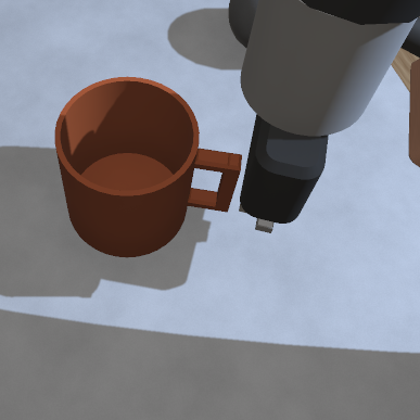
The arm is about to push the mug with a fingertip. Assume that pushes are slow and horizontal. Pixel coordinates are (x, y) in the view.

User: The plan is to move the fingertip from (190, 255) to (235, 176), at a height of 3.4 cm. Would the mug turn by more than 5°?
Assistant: Yes
